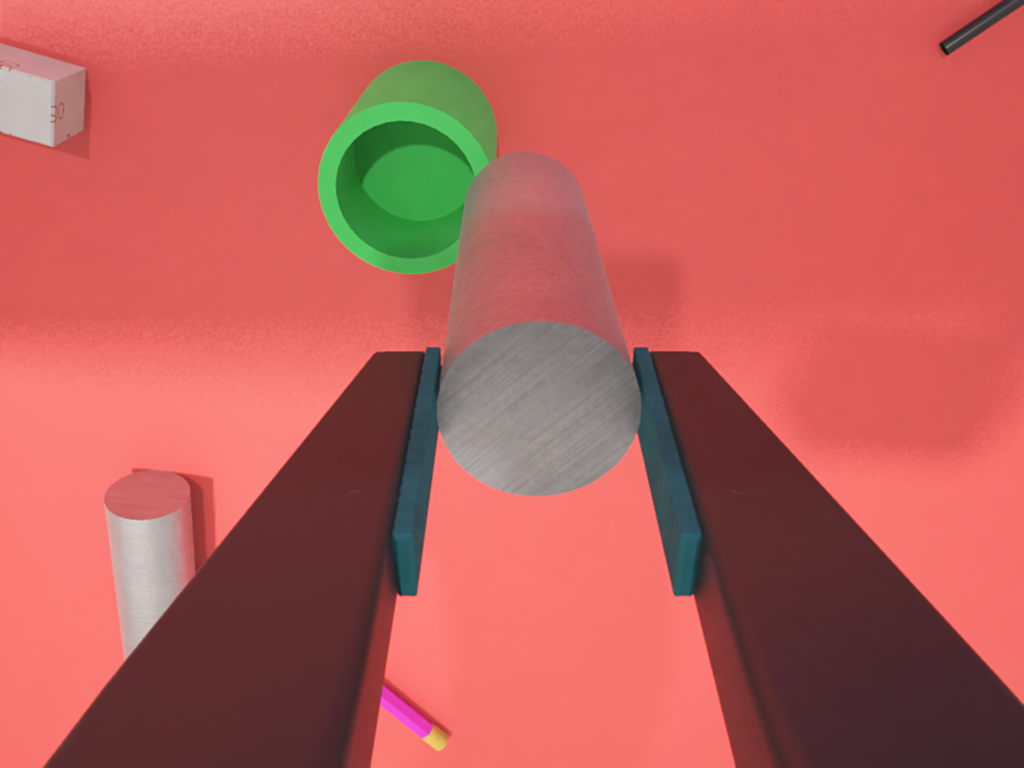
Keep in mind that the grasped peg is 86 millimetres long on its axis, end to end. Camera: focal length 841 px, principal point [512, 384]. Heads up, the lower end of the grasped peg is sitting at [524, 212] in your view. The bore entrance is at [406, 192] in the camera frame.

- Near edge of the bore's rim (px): [414, 121]
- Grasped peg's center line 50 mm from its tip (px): [531, 303]
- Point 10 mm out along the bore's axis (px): [401, 206]
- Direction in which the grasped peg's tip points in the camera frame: [-0.01, -0.49, 0.87]
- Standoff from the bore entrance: 10 mm
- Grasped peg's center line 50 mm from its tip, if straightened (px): [529, 311]
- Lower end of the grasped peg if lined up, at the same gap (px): [401, 206]
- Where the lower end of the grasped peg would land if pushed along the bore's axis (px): [524, 198]
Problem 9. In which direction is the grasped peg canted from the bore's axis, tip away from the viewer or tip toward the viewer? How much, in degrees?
Away, 2 deg
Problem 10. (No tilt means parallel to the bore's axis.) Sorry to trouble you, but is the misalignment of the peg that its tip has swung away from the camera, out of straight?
Yes
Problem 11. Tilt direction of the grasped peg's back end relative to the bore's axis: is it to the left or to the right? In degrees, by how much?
0 deg
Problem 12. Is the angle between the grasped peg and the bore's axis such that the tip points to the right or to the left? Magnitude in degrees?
0 deg
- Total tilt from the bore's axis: 2 deg
